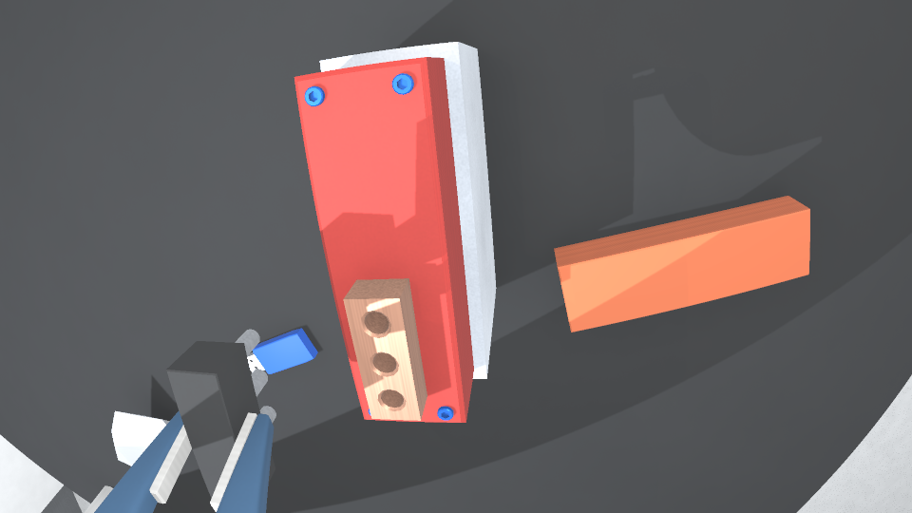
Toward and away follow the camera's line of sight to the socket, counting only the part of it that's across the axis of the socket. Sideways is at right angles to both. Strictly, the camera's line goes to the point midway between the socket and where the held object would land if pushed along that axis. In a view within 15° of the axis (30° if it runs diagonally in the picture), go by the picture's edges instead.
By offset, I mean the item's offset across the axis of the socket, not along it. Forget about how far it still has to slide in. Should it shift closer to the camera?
Yes
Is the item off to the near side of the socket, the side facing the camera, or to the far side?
far
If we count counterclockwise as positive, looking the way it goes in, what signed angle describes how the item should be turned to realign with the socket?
4°
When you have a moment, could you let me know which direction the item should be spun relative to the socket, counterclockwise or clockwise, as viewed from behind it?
Counterclockwise
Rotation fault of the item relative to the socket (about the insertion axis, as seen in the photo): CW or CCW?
CW
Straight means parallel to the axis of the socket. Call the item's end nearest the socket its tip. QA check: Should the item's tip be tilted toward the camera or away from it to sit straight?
The tip should be tilted 9° toward the camera.
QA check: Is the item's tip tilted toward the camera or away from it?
The tip is tilted 9° away from the camera.
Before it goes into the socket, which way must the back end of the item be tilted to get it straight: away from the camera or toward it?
The back end must be tilted 9° away from the camera.
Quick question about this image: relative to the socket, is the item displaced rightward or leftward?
It's displaced leftward.
